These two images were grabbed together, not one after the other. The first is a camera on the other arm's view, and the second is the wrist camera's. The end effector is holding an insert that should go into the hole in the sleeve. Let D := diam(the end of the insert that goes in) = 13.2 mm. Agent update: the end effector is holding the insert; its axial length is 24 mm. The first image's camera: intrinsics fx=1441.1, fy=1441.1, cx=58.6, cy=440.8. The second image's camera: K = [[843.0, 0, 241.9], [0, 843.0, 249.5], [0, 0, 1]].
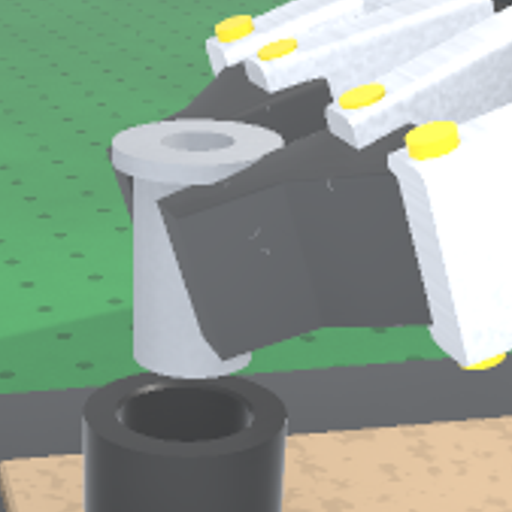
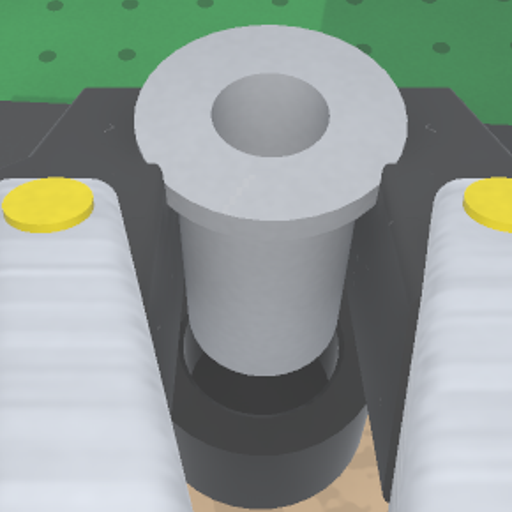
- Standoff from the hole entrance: 7 mm
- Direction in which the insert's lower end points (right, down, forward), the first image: [0.02, 0.89, 0.45]
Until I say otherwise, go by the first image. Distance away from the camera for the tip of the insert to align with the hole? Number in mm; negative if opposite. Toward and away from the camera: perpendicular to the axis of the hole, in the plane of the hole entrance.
0
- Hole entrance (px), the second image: (261, 340)
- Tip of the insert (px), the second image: (263, 309)
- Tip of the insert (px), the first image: (192, 354)
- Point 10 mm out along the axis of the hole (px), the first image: (186, 328)
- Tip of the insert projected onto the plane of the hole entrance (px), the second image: (261, 347)
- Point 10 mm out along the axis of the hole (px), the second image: (263, 282)
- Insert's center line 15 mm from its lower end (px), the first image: (195, 224)
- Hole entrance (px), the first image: (184, 410)
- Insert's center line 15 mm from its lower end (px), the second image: (267, 201)
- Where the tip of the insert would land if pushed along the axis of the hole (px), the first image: (190, 409)
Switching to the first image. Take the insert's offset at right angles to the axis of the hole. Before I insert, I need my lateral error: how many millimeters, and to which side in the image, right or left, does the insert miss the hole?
1 mm, right
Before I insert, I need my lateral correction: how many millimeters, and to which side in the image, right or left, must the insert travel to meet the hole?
1 mm, left
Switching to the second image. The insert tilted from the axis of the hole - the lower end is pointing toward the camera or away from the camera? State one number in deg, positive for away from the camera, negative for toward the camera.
0
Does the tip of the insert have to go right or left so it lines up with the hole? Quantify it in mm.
0 mm
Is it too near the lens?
Yes
